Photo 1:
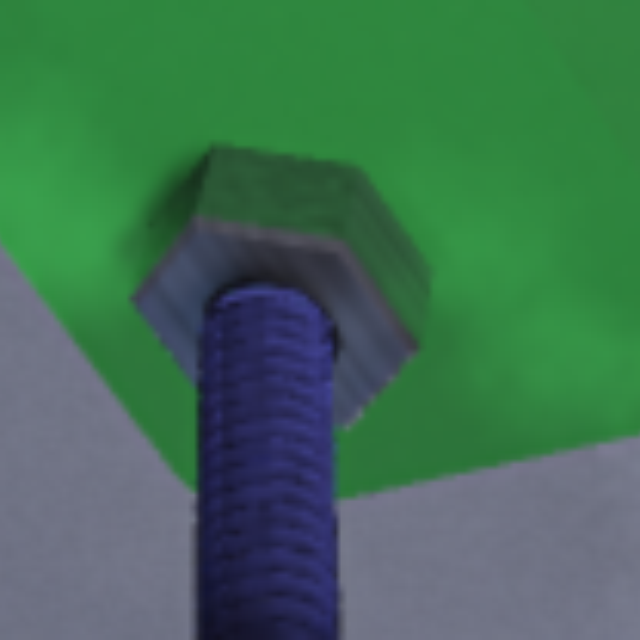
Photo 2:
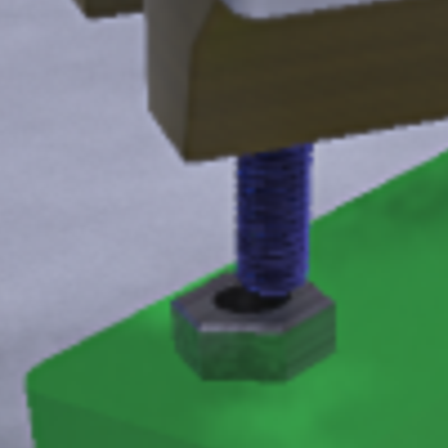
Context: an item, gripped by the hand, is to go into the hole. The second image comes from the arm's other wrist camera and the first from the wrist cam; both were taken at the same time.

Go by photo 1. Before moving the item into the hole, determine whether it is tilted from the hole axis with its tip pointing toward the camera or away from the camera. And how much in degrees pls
2° away
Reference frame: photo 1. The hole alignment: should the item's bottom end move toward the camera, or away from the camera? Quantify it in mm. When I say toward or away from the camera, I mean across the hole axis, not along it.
1.8 mm away
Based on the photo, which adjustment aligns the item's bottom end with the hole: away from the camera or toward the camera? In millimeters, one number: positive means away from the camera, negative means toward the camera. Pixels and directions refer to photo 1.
+1.8
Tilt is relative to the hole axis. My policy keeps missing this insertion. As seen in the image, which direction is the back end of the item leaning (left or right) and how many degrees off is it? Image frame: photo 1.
Right, 11 degrees
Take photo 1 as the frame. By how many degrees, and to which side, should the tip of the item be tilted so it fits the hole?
11° to the right
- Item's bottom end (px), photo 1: [264, 330]
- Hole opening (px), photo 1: [271, 330]
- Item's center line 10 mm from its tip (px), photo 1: [266, 543]
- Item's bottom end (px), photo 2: [271, 275]
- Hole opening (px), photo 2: [251, 298]
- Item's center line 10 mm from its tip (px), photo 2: [274, 163]
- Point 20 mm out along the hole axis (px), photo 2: [235, 45]
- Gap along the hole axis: 1.6 mm
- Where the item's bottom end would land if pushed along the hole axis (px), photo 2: [272, 293]
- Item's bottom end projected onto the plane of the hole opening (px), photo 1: [271, 301]
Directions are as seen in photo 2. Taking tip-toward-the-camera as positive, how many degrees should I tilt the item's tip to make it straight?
11 degrees
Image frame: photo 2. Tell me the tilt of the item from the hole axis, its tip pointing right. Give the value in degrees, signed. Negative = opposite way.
-4
